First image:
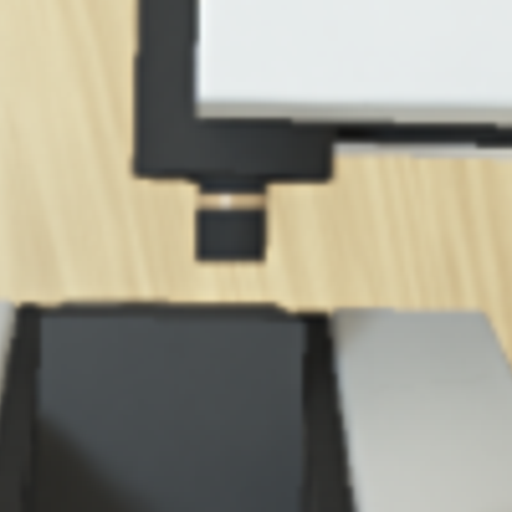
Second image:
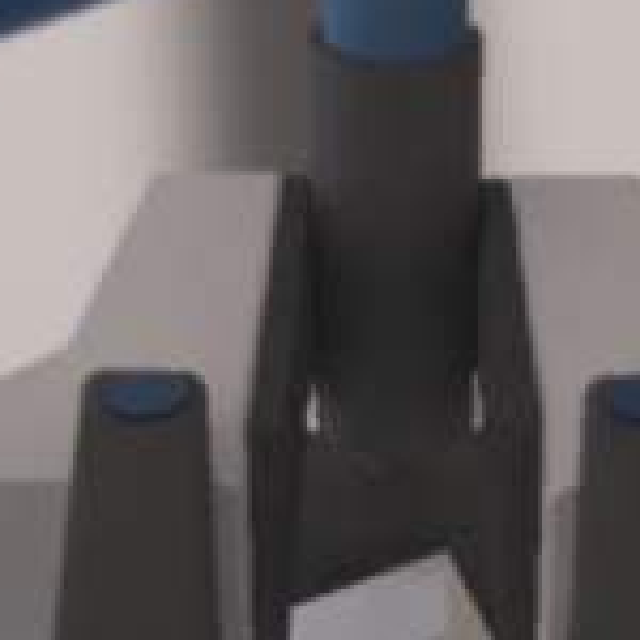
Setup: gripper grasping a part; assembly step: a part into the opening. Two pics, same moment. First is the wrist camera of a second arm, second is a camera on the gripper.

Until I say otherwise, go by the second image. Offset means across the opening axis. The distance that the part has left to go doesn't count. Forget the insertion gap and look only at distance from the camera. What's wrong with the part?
Too close to the camera.

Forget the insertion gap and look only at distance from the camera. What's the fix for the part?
Move it away from the camera.
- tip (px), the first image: [230, 263]
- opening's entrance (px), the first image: [161, 304]
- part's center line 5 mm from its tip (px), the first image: [232, 177]
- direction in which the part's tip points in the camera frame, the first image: [-0.02, 0.99, -0.12]
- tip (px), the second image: [394, 470]
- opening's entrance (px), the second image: [393, 468]
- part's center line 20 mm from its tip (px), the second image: [395, 224]
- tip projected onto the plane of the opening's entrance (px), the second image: [395, 499]
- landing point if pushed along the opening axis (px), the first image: [229, 305]
